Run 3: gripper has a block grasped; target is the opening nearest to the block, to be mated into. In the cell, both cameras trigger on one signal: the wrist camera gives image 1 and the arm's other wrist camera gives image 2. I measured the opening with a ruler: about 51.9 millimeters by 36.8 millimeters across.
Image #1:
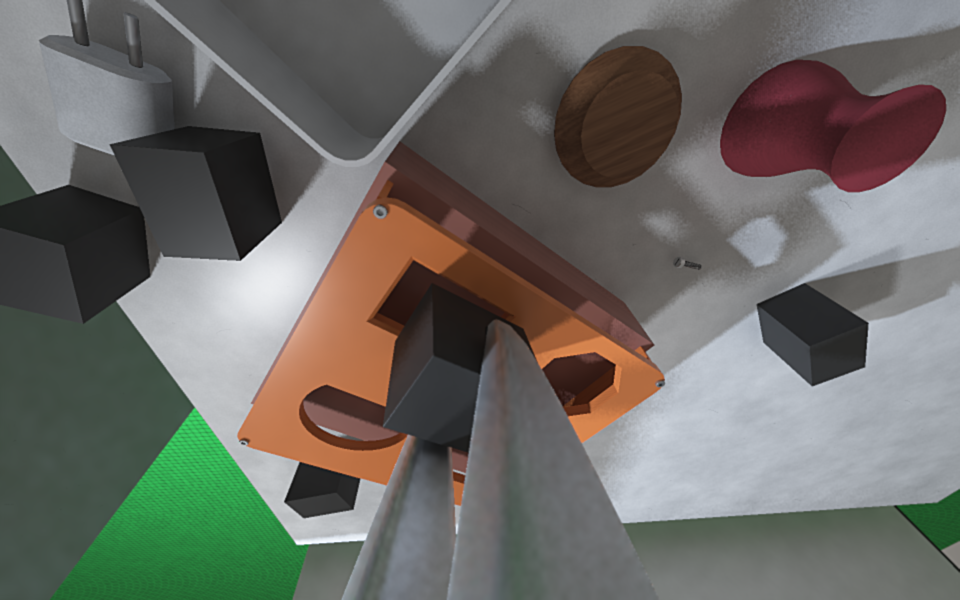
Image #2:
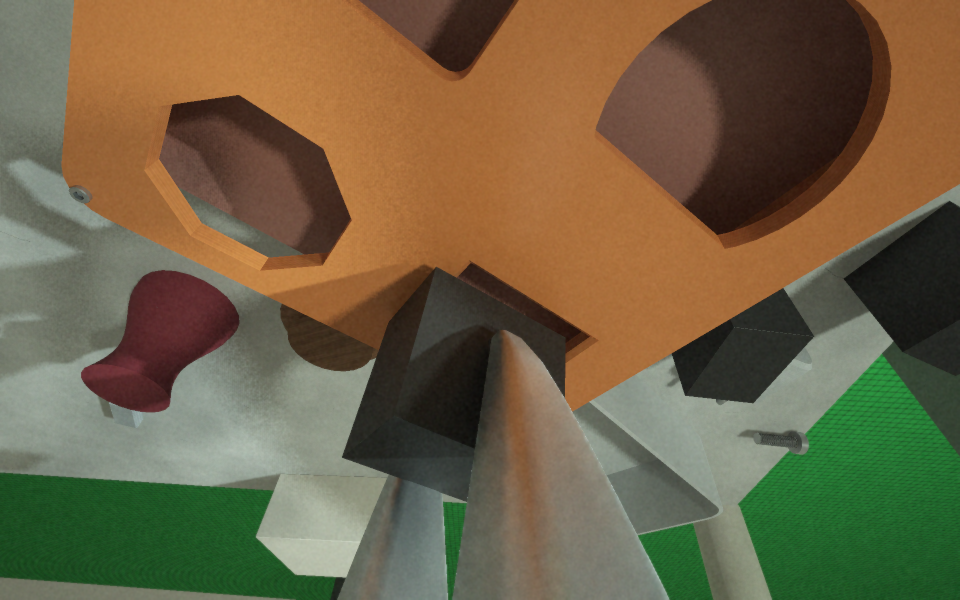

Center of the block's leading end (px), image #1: (460, 334)
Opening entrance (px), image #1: (441, 319)
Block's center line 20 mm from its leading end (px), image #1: (464, 362)
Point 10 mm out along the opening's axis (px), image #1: (441, 333)
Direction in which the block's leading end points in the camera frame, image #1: [-0.13, -0.50, 0.86]
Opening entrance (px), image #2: (499, 335)
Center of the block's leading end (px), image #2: (475, 329)
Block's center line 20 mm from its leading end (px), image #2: (466, 380)
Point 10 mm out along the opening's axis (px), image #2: (498, 357)
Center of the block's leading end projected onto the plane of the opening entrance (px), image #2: (476, 321)
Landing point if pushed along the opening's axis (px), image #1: (460, 329)
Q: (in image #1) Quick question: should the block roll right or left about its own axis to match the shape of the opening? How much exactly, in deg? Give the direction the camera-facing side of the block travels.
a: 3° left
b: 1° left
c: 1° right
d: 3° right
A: d
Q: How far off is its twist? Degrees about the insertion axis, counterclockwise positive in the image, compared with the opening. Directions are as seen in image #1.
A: +3
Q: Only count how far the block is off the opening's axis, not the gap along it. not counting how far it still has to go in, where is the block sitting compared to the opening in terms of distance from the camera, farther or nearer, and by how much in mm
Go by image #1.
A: farther, 6.0 mm
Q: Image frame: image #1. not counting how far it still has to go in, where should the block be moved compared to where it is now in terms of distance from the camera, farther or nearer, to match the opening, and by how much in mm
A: nearer, 6.0 mm
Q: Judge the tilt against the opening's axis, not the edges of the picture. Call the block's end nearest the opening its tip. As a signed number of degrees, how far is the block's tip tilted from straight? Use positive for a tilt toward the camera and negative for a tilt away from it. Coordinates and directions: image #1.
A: -5°
